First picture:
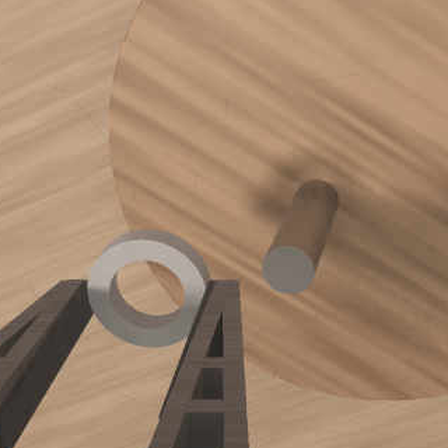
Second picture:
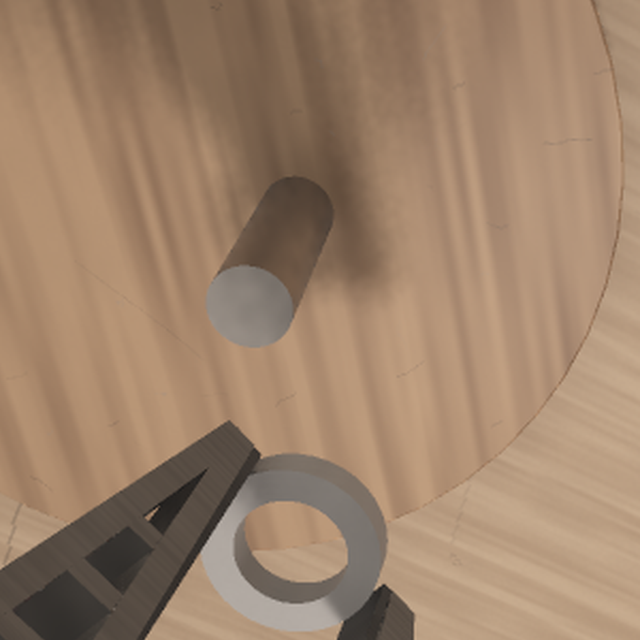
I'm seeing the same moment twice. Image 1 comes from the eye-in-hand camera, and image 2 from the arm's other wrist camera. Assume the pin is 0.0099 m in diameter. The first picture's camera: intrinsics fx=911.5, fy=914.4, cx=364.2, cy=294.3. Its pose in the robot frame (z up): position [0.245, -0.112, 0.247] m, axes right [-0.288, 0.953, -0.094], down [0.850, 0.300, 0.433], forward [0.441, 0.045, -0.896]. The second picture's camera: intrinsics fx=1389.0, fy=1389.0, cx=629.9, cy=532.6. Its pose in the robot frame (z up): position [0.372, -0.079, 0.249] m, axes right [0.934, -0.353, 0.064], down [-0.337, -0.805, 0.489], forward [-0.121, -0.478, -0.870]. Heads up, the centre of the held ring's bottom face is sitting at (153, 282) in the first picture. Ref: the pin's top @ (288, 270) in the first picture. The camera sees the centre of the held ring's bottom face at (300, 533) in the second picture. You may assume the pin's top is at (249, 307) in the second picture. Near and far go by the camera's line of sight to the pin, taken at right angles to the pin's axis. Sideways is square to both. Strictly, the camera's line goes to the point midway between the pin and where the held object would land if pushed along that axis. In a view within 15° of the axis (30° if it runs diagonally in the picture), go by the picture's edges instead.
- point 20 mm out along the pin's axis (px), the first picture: (268, 319)
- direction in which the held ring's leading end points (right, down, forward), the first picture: [0.00, -0.43, 0.90]
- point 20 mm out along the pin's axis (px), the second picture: (215, 374)
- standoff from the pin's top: 20.5 mm
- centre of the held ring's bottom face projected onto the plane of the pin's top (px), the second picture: (324, 451)
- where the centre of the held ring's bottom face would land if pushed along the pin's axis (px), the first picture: (186, 236)
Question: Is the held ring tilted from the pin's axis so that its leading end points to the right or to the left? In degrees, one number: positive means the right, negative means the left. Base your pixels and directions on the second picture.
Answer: 5
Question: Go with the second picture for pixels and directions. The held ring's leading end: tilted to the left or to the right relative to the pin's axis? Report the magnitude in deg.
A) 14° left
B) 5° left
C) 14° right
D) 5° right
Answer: D
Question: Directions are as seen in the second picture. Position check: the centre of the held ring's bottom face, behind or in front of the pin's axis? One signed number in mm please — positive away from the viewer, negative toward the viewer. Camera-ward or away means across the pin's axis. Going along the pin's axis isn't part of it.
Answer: 14.1
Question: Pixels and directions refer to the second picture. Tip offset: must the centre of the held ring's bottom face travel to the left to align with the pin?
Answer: yes
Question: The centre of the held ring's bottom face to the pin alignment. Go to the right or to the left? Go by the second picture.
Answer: left
